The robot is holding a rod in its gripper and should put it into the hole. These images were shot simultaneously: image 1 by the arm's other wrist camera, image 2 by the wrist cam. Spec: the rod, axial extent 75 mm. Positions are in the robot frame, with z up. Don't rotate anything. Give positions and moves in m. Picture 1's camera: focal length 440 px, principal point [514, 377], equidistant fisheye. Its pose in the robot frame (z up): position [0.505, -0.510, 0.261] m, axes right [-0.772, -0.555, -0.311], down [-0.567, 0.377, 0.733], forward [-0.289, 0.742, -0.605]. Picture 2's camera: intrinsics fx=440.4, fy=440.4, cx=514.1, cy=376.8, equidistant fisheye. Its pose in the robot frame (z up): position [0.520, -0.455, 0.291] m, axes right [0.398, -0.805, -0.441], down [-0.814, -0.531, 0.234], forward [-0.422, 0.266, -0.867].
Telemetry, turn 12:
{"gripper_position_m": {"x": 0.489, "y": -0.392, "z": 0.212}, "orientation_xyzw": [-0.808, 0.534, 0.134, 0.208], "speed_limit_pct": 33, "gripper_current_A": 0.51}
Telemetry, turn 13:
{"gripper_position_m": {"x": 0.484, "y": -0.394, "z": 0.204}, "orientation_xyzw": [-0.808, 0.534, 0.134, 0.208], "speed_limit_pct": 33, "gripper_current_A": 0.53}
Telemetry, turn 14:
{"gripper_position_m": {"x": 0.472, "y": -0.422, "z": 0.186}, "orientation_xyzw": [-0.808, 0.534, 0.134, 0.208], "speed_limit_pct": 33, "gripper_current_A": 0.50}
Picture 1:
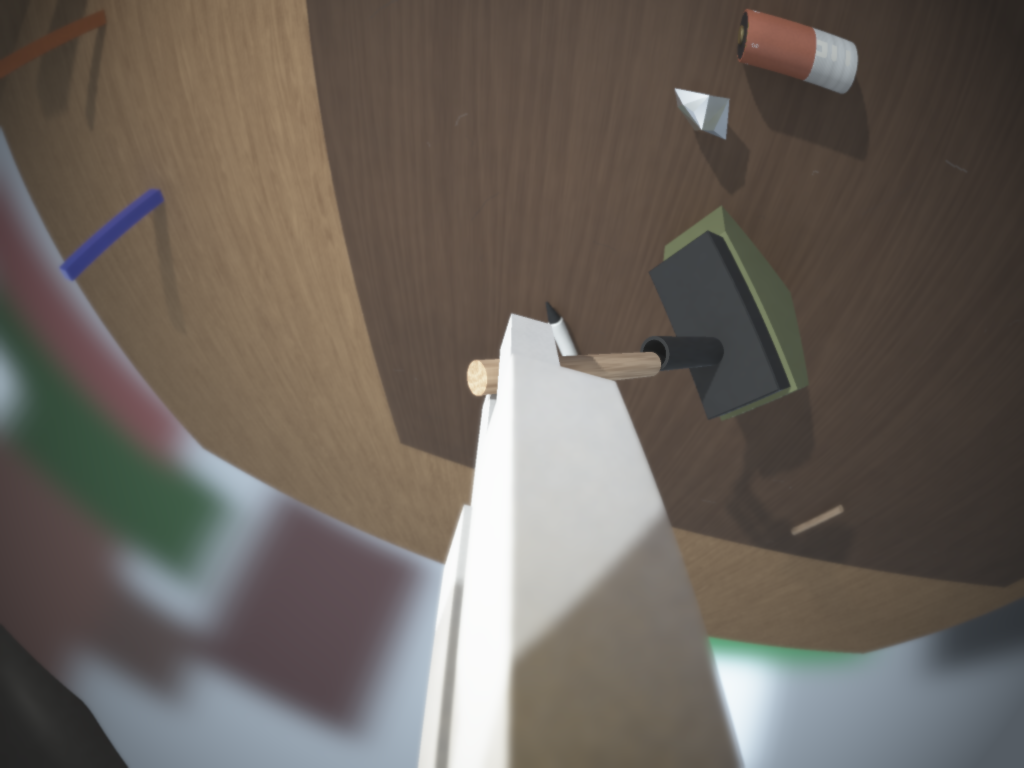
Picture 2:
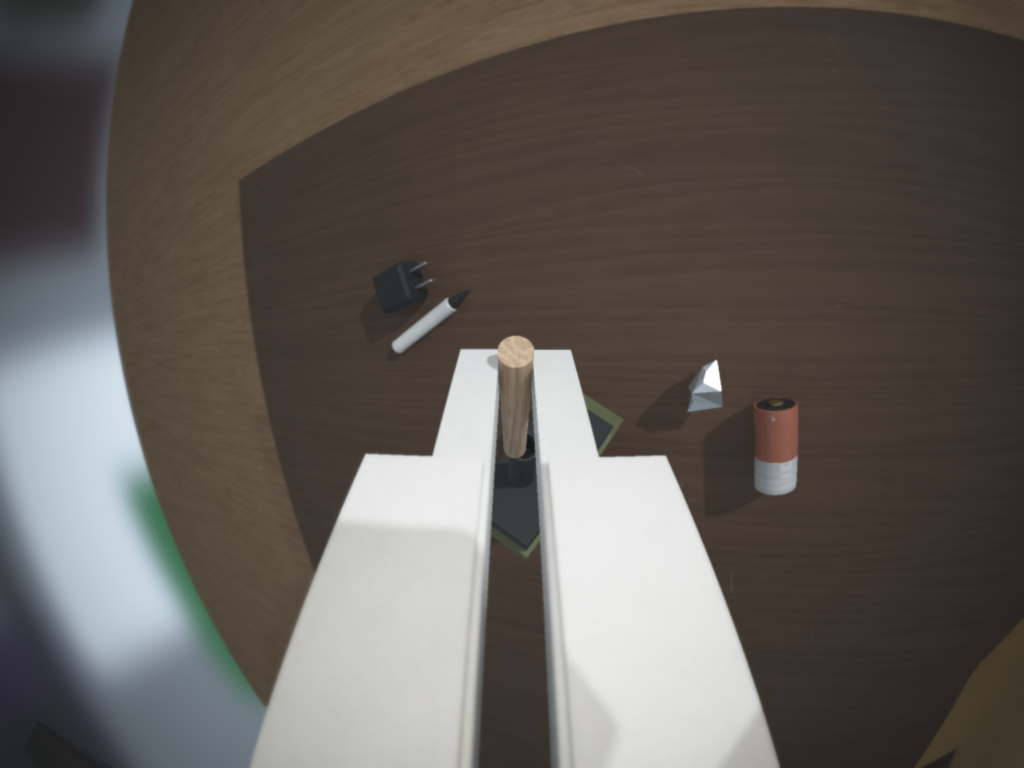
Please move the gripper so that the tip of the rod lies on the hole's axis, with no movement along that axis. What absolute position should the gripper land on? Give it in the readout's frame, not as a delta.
{"x": 0.474, "y": -0.424, "z": 0.184}

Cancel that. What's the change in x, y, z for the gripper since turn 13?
{"x": -0.012, "y": -0.028, "z": -0.018}

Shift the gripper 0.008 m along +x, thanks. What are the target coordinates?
{"x": 0.480, "y": -0.422, "z": 0.186}
